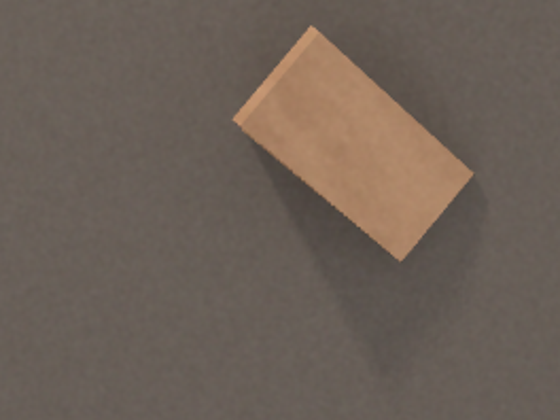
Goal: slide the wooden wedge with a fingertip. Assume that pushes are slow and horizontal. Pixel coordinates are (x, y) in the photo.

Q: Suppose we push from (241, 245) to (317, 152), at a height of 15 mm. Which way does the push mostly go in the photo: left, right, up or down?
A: up

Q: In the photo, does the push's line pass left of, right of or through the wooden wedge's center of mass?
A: Through it

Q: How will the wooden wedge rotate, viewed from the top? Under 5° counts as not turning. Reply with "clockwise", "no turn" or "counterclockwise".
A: no turn
